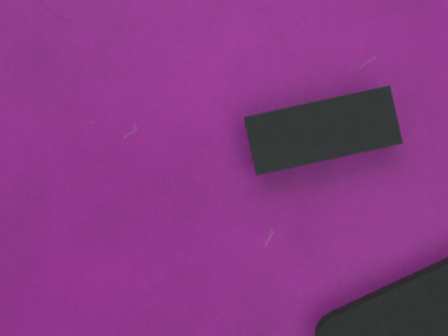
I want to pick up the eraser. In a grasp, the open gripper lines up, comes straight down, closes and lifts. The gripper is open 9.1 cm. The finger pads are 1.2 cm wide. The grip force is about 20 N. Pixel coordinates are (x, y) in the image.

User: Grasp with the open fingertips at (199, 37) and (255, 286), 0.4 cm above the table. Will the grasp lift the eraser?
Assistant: No.
